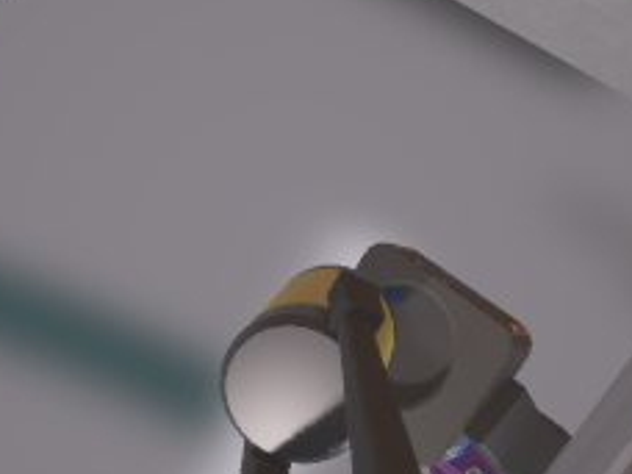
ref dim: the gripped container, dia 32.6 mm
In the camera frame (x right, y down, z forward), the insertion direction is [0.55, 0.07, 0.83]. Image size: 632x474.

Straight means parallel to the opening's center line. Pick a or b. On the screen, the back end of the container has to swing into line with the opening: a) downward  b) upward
b

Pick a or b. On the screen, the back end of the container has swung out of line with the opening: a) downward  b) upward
a

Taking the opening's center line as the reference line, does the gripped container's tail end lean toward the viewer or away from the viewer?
toward

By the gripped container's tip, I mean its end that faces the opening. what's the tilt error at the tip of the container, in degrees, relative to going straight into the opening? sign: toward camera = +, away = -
-20.6°

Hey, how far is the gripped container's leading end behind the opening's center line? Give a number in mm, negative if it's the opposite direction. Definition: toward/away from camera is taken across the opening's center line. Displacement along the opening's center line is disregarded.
7.4

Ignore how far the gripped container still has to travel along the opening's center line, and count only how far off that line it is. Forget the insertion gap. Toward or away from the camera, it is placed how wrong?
Too far away from the camera

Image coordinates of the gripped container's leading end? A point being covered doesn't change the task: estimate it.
[334, 323]

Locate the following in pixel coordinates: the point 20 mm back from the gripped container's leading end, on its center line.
[320, 347]

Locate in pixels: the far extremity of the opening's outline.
[342, 343]

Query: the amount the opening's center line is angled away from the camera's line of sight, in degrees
26.0

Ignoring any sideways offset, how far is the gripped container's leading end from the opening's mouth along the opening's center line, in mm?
20.7 mm

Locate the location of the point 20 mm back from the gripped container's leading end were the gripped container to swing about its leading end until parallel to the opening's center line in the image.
[292, 321]

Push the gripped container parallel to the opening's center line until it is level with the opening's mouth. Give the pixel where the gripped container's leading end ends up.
[371, 324]

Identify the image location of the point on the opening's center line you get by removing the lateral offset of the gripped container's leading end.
[359, 344]

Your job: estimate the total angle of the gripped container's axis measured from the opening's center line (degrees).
26.7
